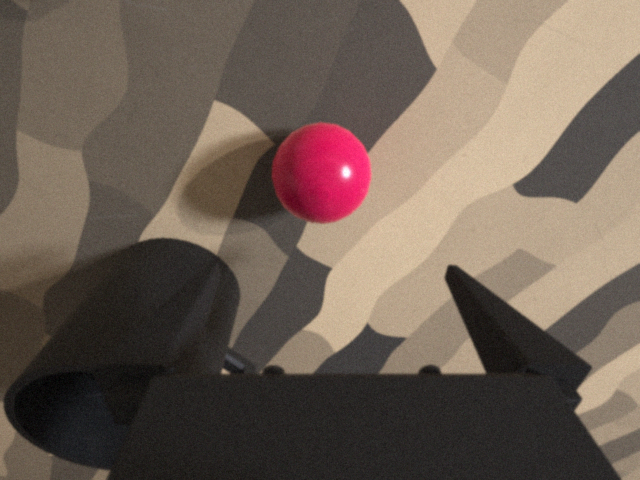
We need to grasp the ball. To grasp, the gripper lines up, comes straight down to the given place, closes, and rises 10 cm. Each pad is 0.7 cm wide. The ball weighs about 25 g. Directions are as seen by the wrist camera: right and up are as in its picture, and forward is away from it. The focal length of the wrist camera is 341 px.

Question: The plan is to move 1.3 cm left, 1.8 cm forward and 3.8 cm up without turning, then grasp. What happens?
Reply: It's held firmly, and lifts cleanly.

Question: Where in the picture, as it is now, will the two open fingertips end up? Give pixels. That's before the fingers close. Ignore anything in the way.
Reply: (200, 175) and (400, 179)

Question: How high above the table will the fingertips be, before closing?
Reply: 2.5 cm

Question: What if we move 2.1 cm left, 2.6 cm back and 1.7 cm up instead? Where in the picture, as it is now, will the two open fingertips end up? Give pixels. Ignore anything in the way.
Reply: (121, 217) and (408, 221)

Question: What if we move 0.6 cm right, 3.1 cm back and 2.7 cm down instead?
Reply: (210, 373) and (507, 373)

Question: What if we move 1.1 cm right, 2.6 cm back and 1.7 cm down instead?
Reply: (231, 336) and (515, 337)

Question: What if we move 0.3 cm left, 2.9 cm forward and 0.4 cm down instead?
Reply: (231, 271) and (416, 273)
